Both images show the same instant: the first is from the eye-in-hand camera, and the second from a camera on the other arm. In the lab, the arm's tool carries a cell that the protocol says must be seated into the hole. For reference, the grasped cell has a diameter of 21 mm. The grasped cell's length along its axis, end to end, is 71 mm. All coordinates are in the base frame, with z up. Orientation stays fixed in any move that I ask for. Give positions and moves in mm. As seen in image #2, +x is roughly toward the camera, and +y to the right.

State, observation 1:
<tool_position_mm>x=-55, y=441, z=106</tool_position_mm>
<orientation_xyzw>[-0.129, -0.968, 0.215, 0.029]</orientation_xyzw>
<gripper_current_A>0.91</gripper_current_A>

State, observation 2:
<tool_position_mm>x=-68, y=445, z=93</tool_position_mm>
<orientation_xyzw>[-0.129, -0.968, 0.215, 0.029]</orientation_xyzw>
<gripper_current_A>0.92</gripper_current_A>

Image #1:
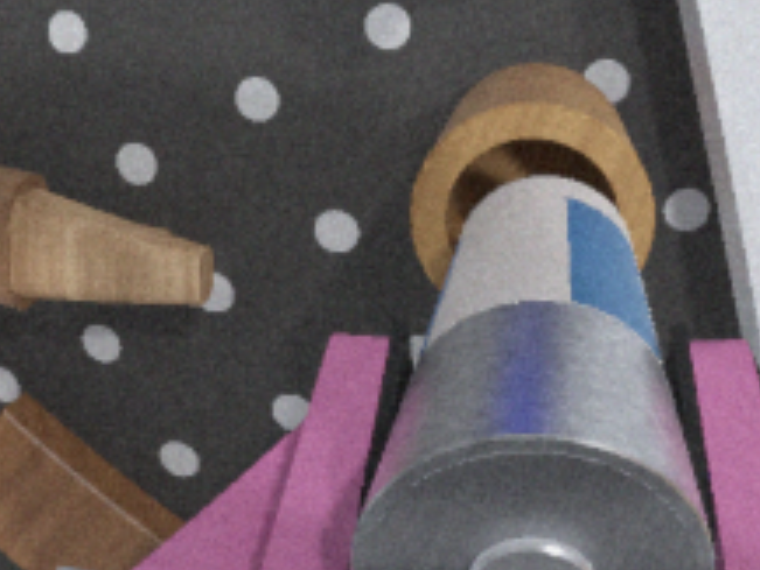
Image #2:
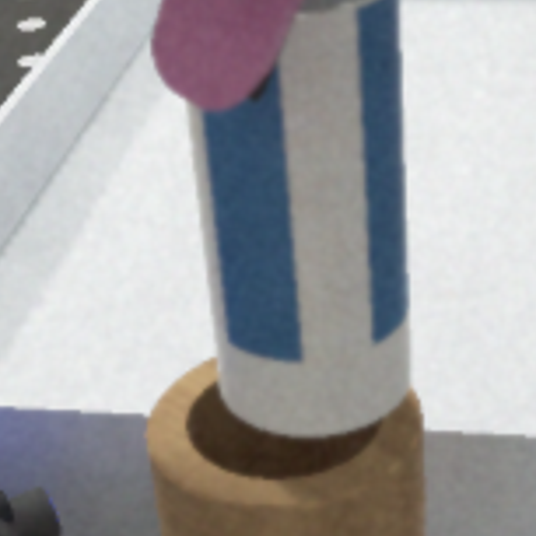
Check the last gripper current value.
0.92 A

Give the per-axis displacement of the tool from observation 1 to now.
x=-13, y=4, z=-13

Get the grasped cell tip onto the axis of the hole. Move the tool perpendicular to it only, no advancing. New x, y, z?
x=-67, y=441, z=93
